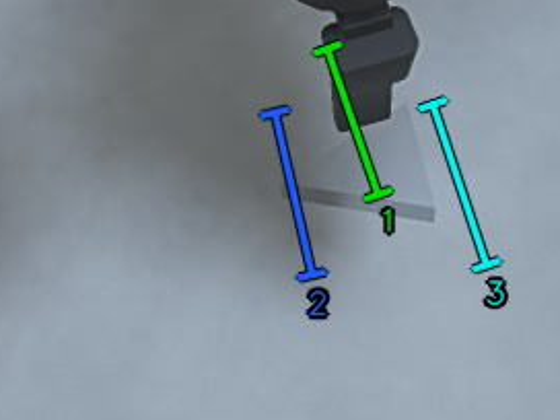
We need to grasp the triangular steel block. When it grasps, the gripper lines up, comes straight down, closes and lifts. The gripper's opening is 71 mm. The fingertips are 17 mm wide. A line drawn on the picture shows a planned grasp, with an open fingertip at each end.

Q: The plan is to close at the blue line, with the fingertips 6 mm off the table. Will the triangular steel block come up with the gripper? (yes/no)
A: yes
